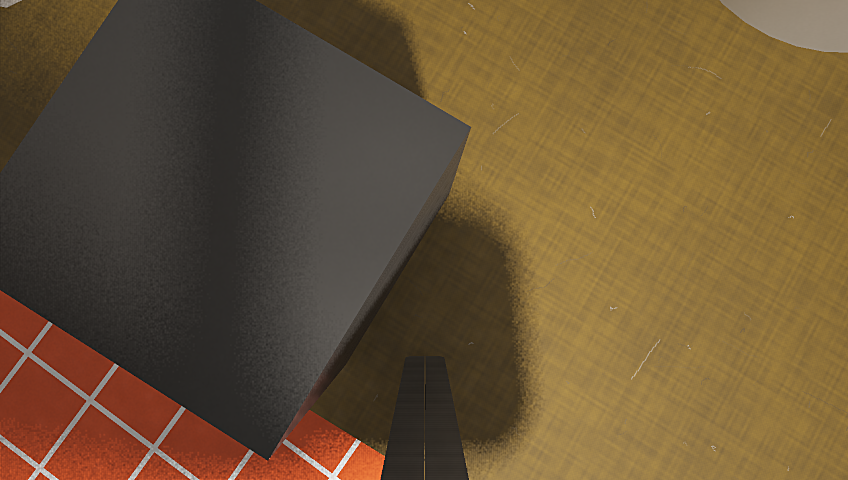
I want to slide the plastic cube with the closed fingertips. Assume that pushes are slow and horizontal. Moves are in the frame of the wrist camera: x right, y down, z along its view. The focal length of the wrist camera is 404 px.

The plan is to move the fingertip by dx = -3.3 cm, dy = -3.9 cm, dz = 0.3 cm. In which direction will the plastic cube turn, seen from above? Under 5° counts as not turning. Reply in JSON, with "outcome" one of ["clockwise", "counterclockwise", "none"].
{"outcome": "none"}

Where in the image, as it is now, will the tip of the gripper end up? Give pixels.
(316, 228)

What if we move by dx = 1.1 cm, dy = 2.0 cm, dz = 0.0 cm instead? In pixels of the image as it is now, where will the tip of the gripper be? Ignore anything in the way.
(461, 429)
